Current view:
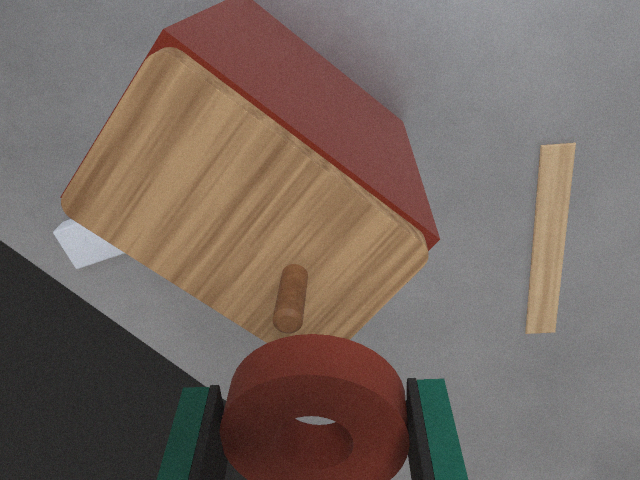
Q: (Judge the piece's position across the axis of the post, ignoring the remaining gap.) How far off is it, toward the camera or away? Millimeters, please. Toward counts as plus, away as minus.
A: +2.1 mm
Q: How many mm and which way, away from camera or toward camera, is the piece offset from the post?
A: 2.1 mm toward the camera.
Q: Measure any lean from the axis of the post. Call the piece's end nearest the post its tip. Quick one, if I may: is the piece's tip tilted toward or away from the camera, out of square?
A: Toward
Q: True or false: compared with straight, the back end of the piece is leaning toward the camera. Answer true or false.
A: false
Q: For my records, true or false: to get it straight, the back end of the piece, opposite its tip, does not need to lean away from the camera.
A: True
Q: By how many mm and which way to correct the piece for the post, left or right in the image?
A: 8.5 mm left
